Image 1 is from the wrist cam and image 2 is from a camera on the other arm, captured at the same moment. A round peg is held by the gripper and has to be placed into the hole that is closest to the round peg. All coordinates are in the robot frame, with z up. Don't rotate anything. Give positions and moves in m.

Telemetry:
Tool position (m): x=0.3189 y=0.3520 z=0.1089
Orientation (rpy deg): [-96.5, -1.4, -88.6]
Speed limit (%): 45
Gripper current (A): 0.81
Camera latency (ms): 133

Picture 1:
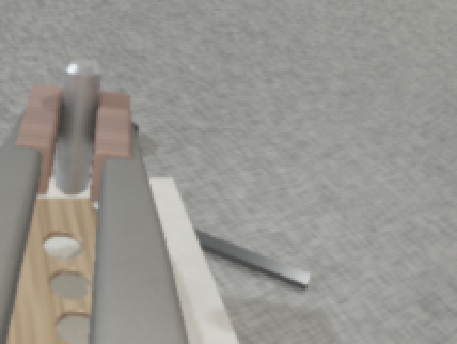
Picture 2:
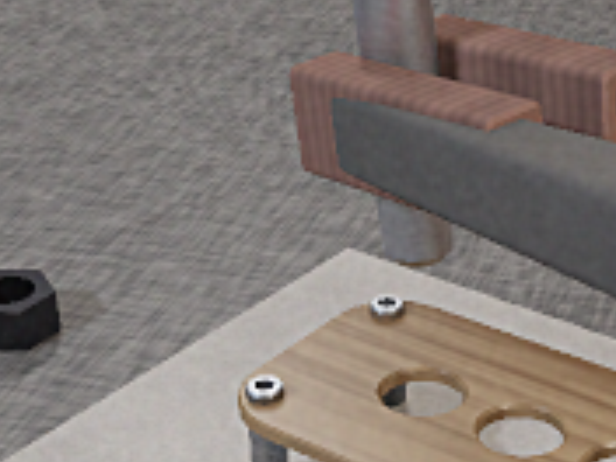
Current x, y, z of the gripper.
x=0.3189 y=0.3520 z=0.1089
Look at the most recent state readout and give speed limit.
45%
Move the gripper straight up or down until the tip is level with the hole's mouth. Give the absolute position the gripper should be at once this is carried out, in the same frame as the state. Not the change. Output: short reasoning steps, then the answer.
Now at x=0.3189 y=0.3520 z=0.1089
Move by x=0.0000 y=0.0000 z=-0.0196
x: 0.3189 + 0.0000 = 0.3189
y: 0.3520 + 0.0000 = 0.3520
z: 0.1089 - 0.0196 = 0.0893
=> x=0.3189 y=0.3520 z=0.0893
